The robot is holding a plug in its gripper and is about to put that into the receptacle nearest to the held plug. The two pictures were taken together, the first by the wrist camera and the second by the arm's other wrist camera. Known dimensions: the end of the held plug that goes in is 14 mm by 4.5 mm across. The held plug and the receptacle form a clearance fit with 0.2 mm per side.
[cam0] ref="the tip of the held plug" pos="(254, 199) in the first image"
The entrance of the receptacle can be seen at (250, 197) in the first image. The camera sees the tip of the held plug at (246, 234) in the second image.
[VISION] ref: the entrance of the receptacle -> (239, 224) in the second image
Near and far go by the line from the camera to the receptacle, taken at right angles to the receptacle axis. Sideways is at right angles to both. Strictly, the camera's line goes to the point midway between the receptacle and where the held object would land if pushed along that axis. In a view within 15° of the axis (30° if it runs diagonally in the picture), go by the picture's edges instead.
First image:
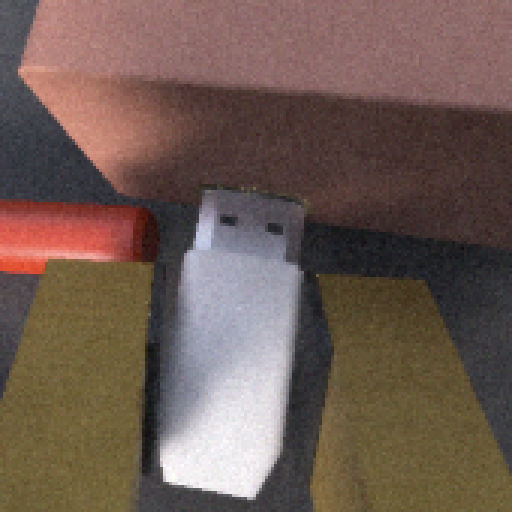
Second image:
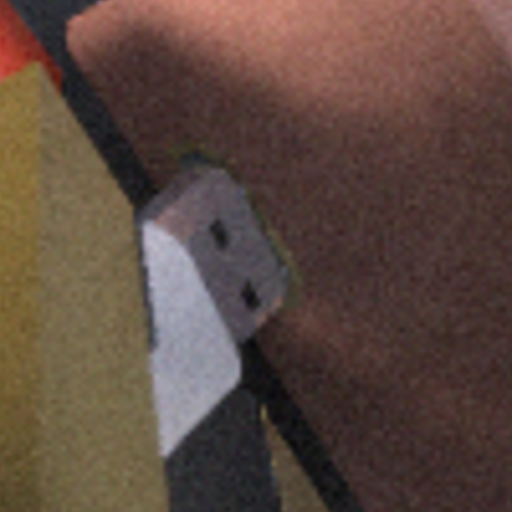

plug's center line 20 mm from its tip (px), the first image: (231, 344)
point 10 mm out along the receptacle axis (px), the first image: (236, 266)
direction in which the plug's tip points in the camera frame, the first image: [0.18, -0.94, 0.28]
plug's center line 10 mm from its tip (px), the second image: (170, 306)
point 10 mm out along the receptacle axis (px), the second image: (161, 291)
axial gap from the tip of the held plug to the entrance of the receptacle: 0.000 m
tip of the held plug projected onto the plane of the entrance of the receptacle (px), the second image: (249, 231)
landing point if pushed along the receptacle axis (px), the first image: (255, 196)

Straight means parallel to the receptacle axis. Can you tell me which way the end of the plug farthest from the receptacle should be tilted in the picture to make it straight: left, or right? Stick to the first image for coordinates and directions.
Left

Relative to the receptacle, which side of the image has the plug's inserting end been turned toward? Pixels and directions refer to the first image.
Left

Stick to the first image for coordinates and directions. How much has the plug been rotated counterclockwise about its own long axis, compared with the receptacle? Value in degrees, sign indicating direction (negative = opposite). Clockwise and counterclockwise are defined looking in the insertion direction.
-15

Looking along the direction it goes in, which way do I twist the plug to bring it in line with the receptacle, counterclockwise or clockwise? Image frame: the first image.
Twist it 15° counterclockwise.

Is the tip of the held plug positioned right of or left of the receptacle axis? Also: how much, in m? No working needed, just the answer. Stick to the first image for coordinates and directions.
0.001 m right

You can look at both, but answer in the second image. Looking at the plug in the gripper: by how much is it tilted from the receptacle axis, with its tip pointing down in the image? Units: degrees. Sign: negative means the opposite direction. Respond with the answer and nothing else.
-2
